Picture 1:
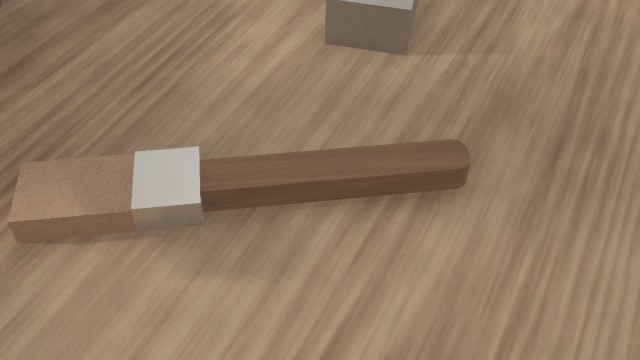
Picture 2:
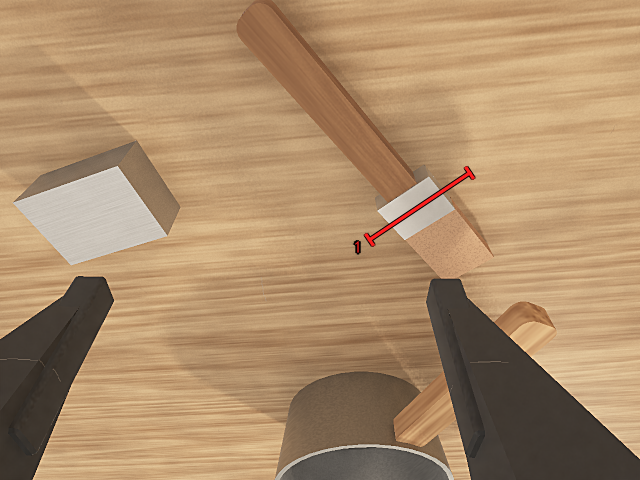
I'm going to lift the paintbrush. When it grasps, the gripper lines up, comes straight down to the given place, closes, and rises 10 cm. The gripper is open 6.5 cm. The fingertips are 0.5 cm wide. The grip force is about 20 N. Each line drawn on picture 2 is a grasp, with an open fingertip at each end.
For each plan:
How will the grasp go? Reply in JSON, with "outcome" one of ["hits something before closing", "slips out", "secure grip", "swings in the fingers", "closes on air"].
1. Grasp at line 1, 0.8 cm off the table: {"outcome": "secure grip"}
